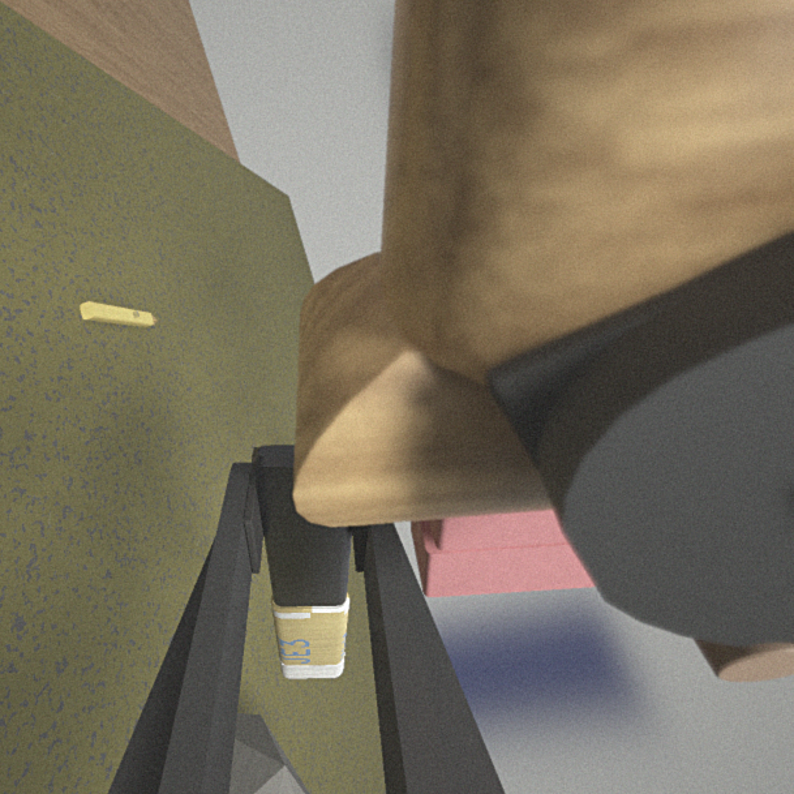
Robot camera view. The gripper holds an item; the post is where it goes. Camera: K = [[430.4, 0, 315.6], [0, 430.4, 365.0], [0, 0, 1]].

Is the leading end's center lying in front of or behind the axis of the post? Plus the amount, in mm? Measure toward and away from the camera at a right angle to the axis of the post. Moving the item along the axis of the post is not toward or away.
in front, 10.9 mm
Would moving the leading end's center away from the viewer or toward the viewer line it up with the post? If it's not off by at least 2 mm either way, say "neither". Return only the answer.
away
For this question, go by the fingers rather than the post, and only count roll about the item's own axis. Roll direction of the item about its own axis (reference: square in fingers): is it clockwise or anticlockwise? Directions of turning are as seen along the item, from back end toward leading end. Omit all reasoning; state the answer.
anticlockwise
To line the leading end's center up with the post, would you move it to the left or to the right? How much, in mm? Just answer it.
left, 30.4 mm
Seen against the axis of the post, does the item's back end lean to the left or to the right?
left
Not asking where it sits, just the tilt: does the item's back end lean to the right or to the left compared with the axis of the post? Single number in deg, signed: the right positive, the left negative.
-7
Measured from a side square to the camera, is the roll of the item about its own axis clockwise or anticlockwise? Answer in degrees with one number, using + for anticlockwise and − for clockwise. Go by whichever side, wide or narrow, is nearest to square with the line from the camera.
33
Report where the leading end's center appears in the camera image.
(507, 553)
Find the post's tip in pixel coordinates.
(305, 450)
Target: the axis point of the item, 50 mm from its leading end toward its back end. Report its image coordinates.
(644, 95)
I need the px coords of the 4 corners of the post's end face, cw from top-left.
(259, 445), (351, 444), (352, 455), (258, 456)
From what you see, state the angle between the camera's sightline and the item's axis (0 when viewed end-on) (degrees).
31°
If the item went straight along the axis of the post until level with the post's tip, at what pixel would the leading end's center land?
(501, 563)
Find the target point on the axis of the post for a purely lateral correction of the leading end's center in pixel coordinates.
(305, 440)
